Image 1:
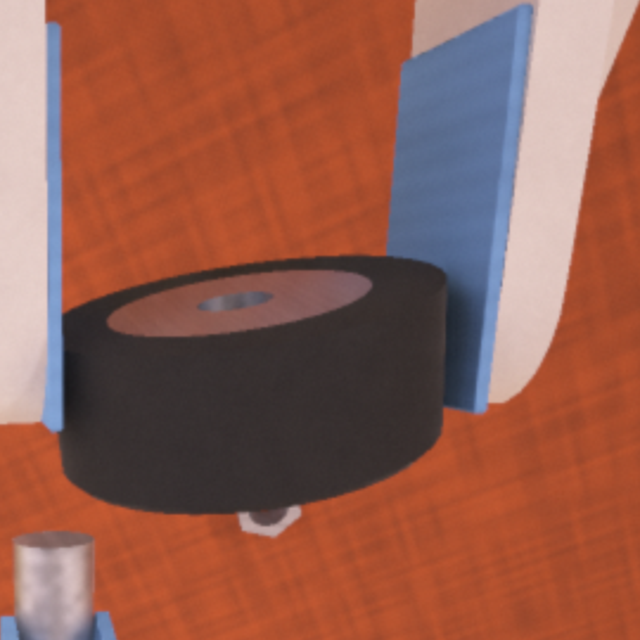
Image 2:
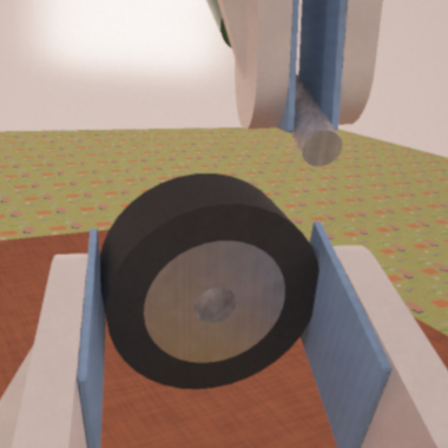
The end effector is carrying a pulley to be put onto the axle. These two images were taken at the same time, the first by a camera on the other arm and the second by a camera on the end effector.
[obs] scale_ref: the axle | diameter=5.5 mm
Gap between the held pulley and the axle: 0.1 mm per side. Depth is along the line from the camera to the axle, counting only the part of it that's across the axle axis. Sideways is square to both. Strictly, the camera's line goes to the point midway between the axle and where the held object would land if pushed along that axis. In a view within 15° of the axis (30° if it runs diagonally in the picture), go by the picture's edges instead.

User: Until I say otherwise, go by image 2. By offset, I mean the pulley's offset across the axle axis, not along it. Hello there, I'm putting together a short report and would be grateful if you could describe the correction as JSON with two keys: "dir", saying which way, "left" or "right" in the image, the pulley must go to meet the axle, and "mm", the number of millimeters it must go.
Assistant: {"dir": "right", "mm": 22.5}
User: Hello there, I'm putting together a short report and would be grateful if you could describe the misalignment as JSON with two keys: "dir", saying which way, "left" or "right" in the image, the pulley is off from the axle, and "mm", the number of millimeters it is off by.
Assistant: {"dir": "left", "mm": 22.5}
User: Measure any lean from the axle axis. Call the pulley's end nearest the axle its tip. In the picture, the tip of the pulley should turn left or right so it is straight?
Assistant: right
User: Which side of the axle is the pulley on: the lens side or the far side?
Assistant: the far side
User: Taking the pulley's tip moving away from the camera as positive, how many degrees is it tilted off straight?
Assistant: 6°
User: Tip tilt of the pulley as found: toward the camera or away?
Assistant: As found, the tip is tilted 6° away from the camera.
